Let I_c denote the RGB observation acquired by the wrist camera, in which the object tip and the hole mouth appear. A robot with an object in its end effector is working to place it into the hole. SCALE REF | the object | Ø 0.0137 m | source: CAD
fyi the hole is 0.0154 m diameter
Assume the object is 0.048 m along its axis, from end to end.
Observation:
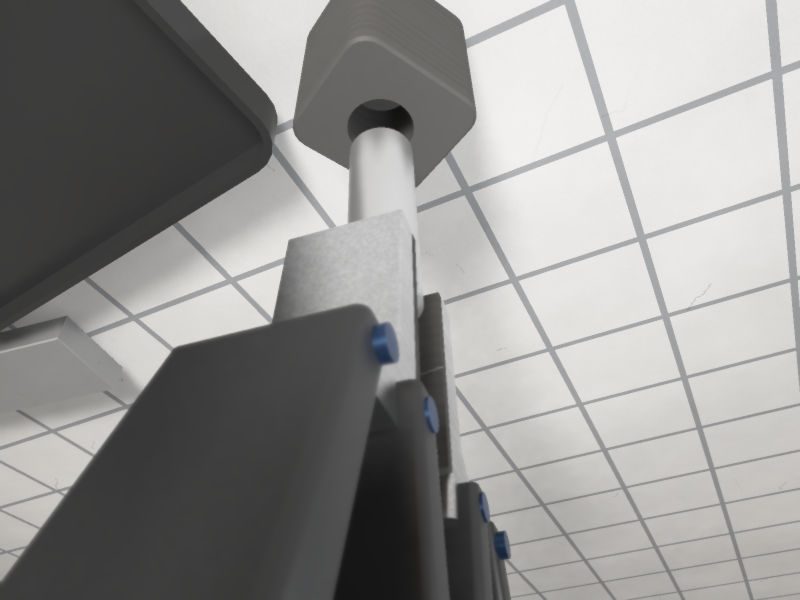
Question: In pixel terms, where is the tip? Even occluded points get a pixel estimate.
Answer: [381, 149]
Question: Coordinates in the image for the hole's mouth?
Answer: [380, 128]
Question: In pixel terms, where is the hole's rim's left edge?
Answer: [347, 127]
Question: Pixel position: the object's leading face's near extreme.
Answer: [381, 130]
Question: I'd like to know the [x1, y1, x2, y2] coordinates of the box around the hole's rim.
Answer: [347, 99, 413, 156]
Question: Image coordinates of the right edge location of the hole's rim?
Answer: [413, 129]
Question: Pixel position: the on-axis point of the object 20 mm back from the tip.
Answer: [382, 208]
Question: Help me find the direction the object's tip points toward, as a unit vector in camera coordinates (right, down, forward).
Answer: [-0.03, -0.74, 0.68]
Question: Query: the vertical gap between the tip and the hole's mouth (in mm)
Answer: 10 mm
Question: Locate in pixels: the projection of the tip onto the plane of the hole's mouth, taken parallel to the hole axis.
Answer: [381, 122]
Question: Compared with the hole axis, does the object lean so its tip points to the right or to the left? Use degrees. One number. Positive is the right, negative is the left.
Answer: -1
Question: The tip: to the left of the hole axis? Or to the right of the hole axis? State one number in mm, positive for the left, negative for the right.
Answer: 0
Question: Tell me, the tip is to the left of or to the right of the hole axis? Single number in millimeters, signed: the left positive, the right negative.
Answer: 0
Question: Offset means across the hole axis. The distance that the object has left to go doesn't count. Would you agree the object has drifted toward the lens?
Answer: Yes
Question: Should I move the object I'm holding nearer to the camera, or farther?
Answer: I should move it farther.
